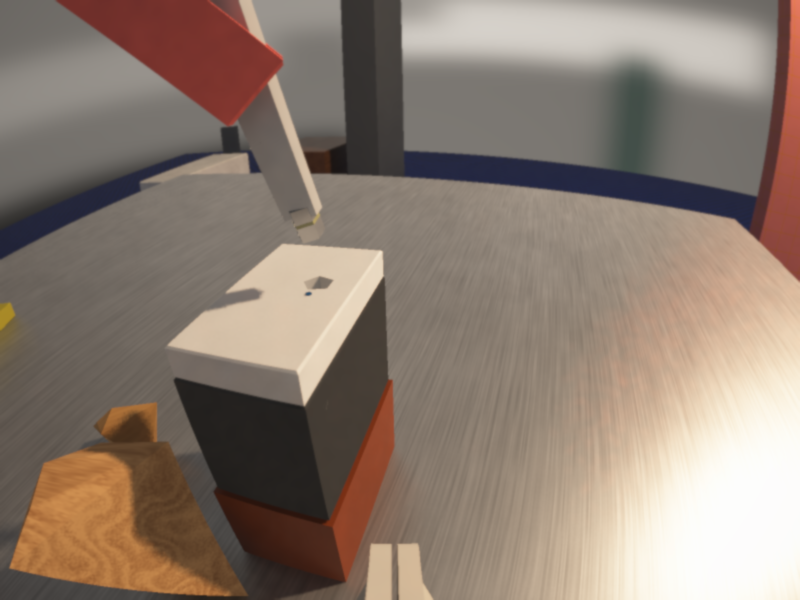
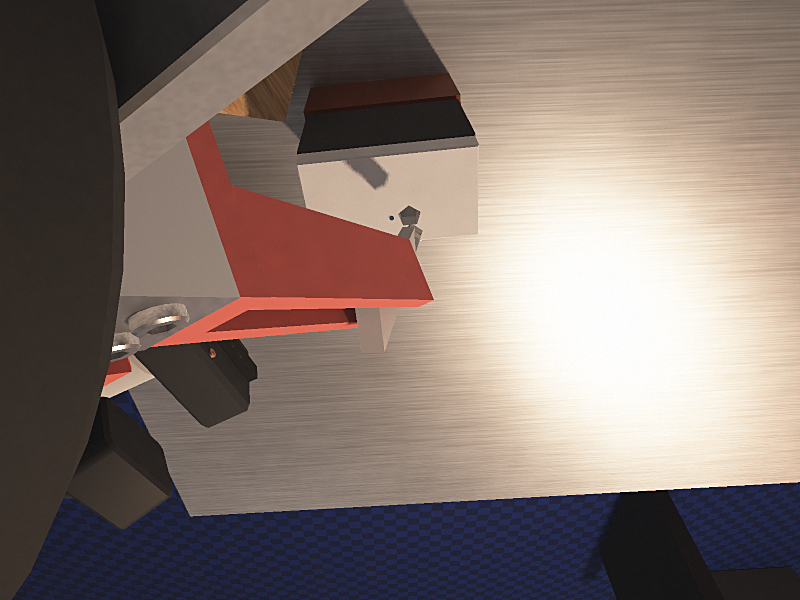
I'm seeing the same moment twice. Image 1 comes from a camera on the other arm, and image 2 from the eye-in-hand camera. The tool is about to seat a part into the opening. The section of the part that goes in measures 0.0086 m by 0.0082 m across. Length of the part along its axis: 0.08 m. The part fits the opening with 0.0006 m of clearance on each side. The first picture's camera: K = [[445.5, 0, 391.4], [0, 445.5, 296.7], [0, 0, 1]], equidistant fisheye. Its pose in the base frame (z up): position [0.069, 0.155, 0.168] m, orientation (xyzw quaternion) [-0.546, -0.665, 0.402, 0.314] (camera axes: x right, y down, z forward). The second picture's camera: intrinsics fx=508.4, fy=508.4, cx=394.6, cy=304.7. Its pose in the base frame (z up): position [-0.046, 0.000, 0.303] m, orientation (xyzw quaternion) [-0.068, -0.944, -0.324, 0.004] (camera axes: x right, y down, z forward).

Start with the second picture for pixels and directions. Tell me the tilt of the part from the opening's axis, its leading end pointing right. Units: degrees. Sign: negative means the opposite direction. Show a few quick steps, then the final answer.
Leading end at (412, 233)
50 mm back along its center line: (390, 284)
If it were straight, that would be at (424, 309)
The difference has a component of 29.7 px left
At about 3.07 px/mm, that's 29.7 / 3.07 = 9.7 mm
Its tail end leans asin(9.7 / 50) = 11° that way, so its leading end points right
Answer: 11
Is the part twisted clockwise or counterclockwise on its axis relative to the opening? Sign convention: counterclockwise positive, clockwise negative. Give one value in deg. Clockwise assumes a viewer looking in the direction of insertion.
1
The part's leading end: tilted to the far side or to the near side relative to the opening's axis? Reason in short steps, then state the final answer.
Leading end at (412, 233)
50 mm back along its center line: (390, 284)
If it were straight, that would be at (424, 309)
The difference has a component of 25.8 px to the near side
At about 2.45 px/mm, that's 25.8 / 2.45 = 10.5 mm
Its tail end leans asin(10.5 / 50) = 12° that way, so its leading end points to the far side
Answer: far side
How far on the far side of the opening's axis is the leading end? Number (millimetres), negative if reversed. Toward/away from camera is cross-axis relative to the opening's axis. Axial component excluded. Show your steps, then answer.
The second picture: leading end at (412, 233), opening at (409, 216)
The first picture: leading end at (312, 235), opening at (318, 283)
Let g be the gap along the axis, d the offset away from the second picture's camera, and s the offset to the right in the second picture
s ≈ 0.1 mm
In the second picture it looks 7.1 mm out along the axis: 0.47 g + 0.88 d = 7.1
In the first picture it looks 14.6 mm out along the axis: 0.9 g - 0.16 d + 0.41 s = 14.6
Solving: g = 16.1 mm, d = -0.5 mm
Answer: -0.5
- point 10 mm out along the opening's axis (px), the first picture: (315, 254)
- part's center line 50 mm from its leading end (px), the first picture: (249, 80)
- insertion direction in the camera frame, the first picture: [0.02, 0.88, 0.48]
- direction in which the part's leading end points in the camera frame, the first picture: [0.26, 0.76, 0.59]
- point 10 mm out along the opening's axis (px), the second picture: (411, 227)
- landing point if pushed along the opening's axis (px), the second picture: (409, 215)
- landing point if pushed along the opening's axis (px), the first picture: (317, 282)
